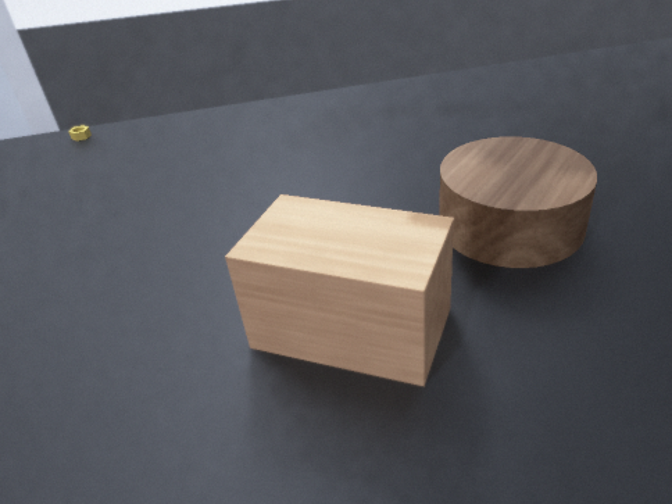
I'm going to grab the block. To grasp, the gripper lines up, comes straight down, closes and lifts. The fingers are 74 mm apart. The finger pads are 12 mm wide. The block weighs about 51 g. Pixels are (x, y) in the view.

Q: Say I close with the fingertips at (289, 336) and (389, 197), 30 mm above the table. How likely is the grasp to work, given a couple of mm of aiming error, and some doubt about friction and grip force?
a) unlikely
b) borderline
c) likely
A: c
